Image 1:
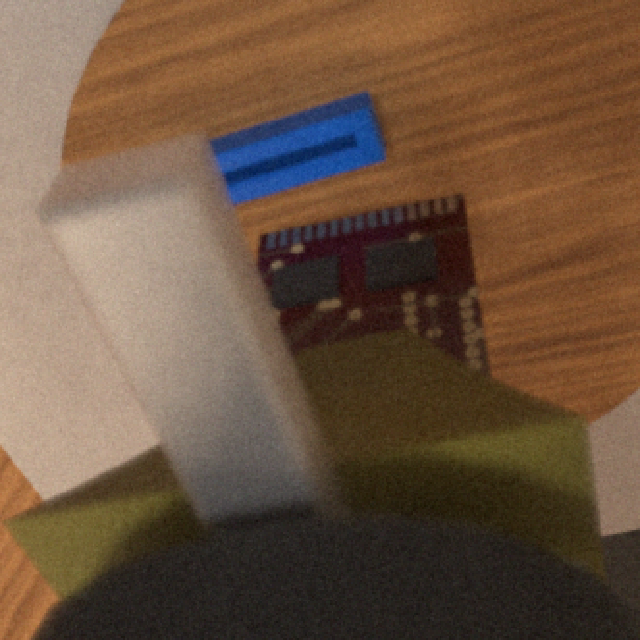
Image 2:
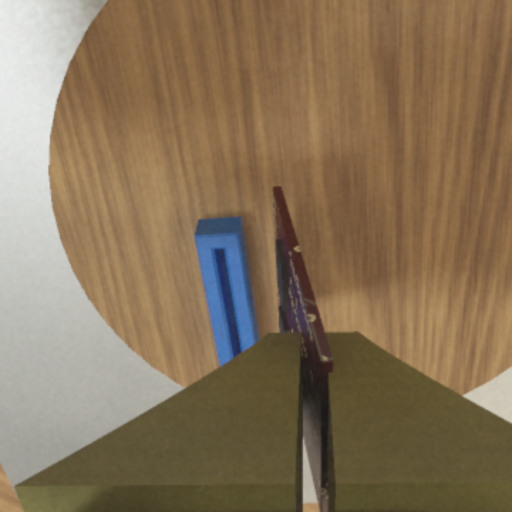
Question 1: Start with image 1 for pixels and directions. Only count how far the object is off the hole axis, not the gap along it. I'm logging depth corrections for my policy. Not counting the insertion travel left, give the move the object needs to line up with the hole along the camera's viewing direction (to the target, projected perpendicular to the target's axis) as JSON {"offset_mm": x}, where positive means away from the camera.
{"offset_mm": -5.0}

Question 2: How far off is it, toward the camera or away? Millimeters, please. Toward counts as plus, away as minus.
-5.0 mm

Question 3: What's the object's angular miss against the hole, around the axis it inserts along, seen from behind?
3.5 degrees clockwise

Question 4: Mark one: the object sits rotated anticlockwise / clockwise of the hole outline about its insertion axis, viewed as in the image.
clockwise

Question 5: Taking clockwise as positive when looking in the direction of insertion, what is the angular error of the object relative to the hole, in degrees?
3.5°

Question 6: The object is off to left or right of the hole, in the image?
Right

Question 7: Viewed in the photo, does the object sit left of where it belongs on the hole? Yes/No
No

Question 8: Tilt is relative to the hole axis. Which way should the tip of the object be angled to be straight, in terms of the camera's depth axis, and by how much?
Away from the camera, 9.4°

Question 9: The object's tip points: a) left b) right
a

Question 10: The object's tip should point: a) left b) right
b

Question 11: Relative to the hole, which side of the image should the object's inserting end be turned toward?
Right
